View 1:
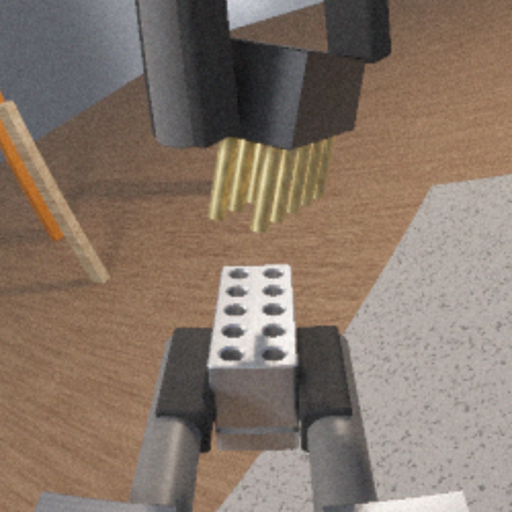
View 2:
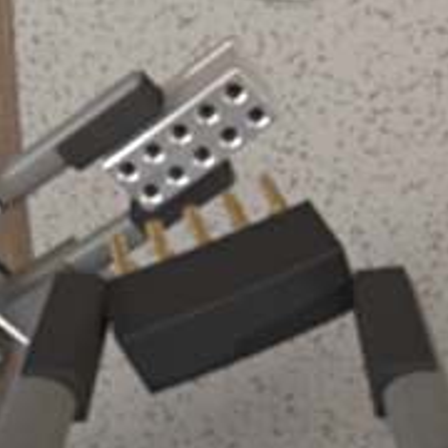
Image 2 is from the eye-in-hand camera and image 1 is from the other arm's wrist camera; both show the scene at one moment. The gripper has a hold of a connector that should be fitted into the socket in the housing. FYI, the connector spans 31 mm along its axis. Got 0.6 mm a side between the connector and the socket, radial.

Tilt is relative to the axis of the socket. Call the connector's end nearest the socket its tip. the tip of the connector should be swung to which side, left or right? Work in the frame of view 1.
right
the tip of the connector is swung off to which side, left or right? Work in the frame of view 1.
left
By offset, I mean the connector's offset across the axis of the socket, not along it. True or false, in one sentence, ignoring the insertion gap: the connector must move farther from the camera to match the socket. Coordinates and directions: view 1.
True, it must move farther from the camera.
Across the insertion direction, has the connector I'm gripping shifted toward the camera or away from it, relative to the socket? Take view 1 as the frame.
It has shifted toward the camera.
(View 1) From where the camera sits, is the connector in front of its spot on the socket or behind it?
in front
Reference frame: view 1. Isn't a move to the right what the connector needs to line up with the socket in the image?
No
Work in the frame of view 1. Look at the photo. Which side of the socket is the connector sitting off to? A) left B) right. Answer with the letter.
B
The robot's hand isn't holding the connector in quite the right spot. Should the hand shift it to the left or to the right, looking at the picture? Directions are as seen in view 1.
It should shift it to the left.
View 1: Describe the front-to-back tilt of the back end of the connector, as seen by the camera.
Leaning away from the camera
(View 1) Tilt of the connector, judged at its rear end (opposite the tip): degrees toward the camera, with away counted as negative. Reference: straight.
-8°
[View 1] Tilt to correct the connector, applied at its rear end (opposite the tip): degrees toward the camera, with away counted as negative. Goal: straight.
8°
